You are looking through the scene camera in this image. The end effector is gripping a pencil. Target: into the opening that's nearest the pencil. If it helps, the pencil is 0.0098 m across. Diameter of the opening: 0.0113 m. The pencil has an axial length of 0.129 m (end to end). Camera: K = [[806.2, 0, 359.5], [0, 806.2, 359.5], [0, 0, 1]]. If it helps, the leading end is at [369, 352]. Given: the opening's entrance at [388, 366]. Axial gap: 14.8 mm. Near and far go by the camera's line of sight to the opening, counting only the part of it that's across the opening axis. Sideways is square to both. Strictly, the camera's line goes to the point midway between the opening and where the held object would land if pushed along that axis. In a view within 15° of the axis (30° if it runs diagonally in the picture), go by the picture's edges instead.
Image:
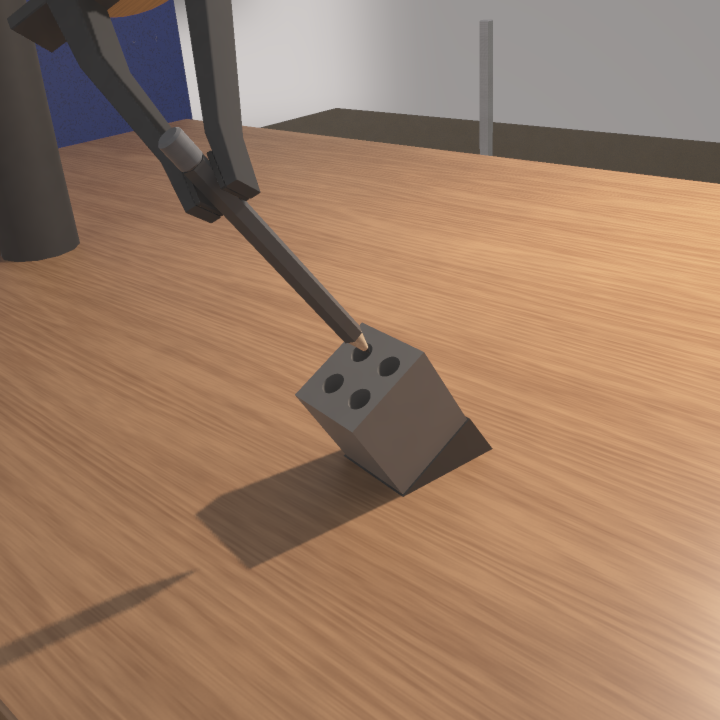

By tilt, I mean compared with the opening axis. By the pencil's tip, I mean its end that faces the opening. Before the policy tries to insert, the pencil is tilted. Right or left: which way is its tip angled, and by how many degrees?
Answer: Right, 6 degrees
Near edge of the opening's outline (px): [393, 373]
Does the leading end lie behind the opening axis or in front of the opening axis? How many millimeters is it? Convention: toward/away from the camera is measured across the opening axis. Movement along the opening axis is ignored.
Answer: In front, 2 mm
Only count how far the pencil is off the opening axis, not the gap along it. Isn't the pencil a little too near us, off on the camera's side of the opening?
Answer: Yes
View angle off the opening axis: 48°
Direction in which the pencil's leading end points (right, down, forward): [0.53, 0.55, 0.65]
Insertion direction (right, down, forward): [0.45, 0.62, 0.65]
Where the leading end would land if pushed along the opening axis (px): [383, 373]
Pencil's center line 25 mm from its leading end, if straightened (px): [342, 314]
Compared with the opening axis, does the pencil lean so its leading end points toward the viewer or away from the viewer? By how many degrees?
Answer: 0°
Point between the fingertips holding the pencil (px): [223, 202]
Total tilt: 6°
